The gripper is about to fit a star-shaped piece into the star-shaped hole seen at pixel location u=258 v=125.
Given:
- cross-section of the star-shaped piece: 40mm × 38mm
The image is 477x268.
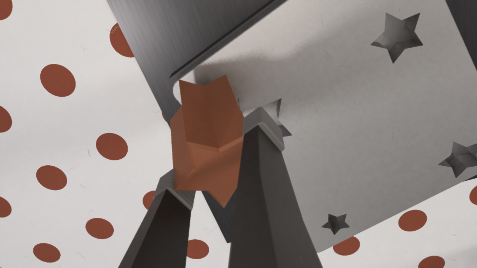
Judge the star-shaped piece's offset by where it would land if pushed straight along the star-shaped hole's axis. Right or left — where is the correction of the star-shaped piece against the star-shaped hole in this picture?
Right

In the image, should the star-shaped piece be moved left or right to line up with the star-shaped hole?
Right

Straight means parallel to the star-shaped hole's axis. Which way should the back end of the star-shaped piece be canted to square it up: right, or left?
It should be canted left.

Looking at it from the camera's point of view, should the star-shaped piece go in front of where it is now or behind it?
behind

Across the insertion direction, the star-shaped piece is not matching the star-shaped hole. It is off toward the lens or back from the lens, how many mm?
Toward the lens, 14.7 mm.

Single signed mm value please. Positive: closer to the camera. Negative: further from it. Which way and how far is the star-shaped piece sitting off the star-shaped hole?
14.7

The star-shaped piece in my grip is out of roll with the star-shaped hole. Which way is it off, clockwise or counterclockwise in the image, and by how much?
Counterclockwise, by 3°.

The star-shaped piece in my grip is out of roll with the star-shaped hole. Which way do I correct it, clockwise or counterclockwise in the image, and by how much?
Clockwise, by 3°.

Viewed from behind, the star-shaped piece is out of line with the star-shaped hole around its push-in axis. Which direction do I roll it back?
Clockwise

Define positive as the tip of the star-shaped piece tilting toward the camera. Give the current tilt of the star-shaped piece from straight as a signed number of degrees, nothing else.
4

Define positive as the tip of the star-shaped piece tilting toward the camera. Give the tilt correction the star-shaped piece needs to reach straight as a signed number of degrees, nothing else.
-4

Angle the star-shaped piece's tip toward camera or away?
away
